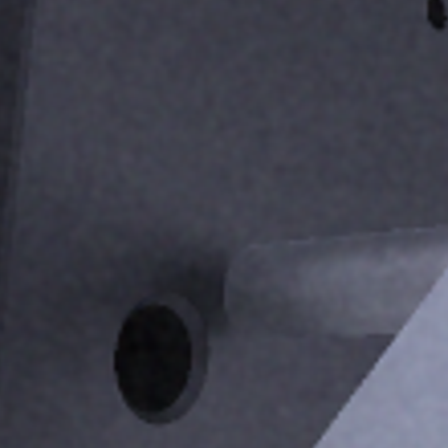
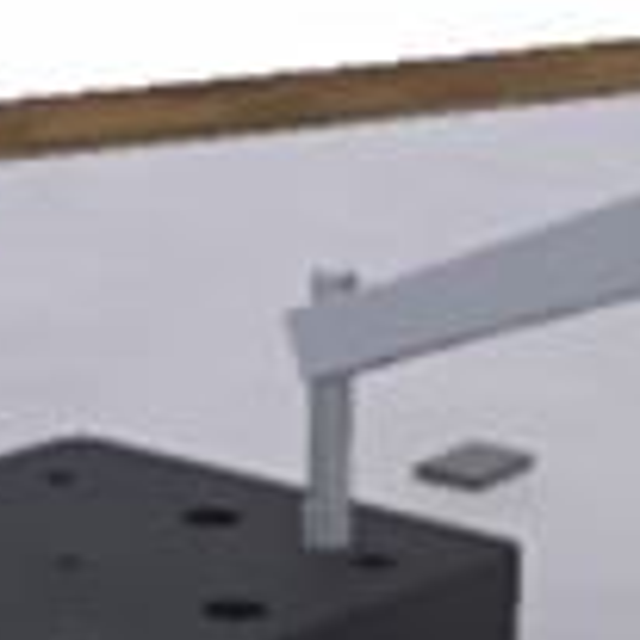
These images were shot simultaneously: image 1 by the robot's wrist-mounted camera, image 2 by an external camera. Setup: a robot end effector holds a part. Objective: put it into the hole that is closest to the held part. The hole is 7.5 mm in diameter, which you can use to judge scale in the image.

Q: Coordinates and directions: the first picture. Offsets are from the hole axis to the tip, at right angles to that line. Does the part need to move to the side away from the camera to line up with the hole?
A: No

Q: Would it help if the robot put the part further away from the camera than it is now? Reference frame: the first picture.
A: No

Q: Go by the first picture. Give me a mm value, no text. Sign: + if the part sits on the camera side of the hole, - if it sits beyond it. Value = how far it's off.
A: -6.7

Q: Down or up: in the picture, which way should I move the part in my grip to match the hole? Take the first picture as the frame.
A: down

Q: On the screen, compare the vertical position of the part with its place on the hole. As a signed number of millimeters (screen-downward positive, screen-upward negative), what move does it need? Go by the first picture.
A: +3.9 mm
